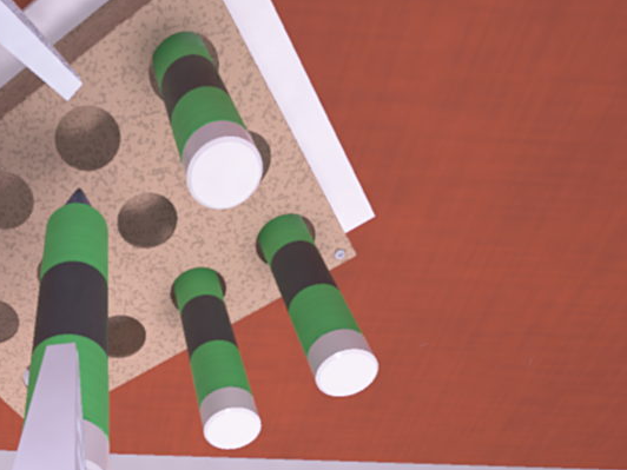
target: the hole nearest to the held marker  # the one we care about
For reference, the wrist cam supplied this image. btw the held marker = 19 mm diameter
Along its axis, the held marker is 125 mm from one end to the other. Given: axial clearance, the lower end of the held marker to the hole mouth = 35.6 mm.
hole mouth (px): [87, 139]
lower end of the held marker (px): [79, 190]
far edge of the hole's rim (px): [88, 171]
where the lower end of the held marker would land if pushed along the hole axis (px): [78, 147]

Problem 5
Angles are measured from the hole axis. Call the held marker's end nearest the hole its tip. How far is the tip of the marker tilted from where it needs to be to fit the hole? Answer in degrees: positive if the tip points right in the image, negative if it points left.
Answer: +2°

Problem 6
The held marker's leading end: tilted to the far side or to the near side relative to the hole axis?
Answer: near side

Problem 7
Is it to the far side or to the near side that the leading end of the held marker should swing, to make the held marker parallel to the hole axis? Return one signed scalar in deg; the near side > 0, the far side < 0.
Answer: -3

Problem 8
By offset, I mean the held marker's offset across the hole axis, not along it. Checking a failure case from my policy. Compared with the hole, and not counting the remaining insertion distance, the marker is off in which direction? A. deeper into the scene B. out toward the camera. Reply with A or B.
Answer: A

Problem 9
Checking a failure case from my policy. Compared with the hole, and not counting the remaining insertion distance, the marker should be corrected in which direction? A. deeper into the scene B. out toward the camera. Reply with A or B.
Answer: B
